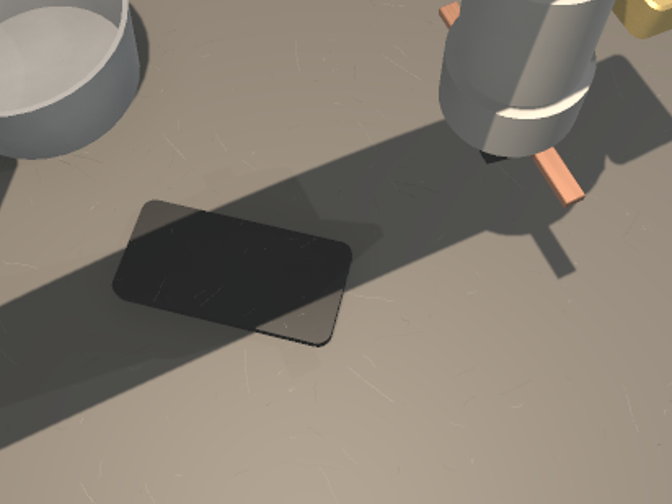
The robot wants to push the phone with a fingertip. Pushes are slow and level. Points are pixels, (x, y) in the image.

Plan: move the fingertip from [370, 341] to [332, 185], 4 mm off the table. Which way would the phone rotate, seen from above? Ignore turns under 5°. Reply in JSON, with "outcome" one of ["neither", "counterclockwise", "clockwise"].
{"outcome": "counterclockwise"}
